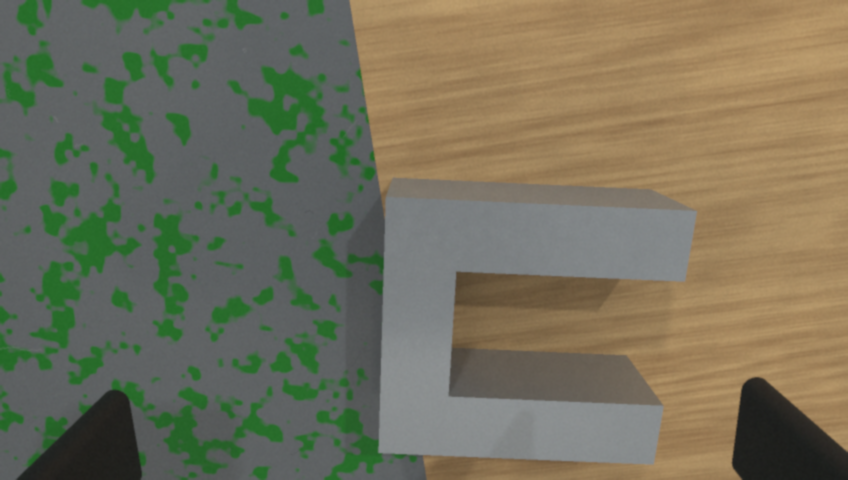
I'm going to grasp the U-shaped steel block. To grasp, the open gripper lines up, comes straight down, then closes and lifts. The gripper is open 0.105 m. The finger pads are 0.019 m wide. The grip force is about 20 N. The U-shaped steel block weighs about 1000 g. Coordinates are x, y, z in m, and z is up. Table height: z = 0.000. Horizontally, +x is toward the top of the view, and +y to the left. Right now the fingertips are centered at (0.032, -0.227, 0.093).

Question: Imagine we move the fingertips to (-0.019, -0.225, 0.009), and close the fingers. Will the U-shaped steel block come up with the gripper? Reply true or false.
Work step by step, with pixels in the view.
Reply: Open fingertips: (273, 419) and (581, 414)
Their height above the table: 0.009 m
Way in: a finger hits the U-shaped steel block at (614, 435).
Answer: false
